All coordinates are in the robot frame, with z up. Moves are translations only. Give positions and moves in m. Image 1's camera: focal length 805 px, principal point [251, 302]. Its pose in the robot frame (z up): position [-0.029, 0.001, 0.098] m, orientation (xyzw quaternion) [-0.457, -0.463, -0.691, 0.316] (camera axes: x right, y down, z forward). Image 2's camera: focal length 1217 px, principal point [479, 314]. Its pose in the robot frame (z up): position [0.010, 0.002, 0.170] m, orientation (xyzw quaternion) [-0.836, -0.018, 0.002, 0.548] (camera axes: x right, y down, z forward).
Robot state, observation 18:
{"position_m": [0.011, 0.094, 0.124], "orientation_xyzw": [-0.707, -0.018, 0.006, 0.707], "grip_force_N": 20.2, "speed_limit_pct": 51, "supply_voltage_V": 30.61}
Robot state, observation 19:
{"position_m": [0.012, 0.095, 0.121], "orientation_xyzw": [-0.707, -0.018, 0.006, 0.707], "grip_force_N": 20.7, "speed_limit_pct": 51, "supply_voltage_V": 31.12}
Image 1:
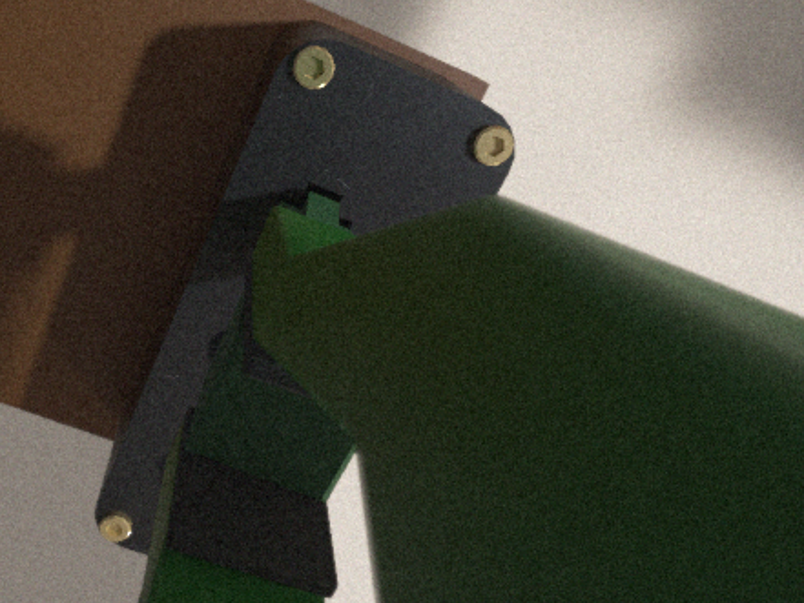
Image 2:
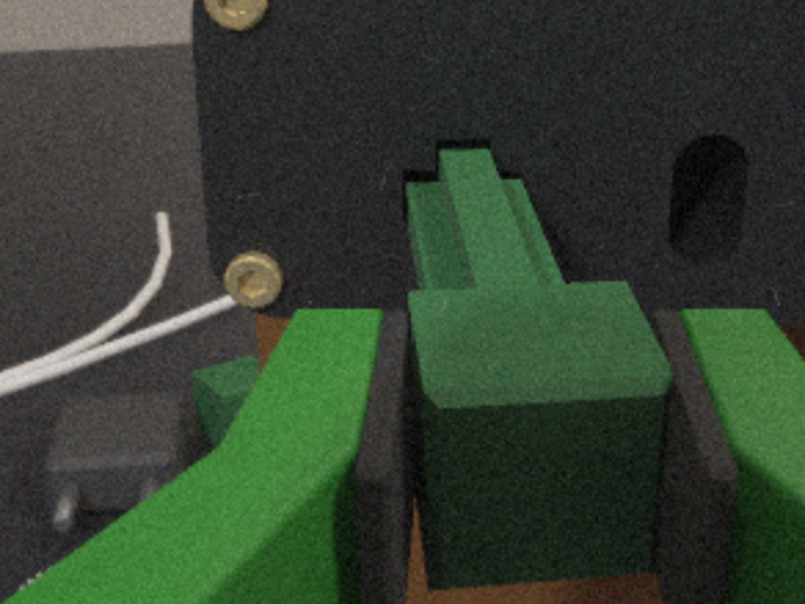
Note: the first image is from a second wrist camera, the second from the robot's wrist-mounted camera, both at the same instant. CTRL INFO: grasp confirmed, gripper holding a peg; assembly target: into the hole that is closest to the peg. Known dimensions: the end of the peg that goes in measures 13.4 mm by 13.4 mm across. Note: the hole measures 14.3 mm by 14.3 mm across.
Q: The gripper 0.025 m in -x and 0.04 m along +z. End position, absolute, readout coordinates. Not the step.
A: [-0.013, 0.095, 0.161]
